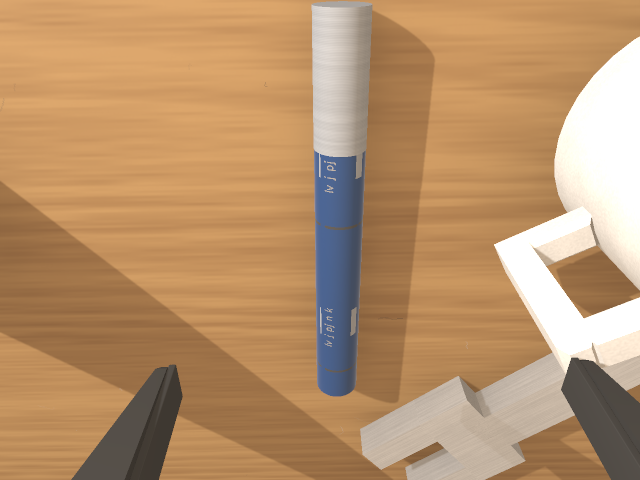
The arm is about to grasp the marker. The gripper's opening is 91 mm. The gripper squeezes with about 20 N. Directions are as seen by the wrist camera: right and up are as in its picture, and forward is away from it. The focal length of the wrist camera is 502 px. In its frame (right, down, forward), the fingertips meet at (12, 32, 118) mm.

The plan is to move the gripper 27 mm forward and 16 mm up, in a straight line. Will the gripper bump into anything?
Yes.
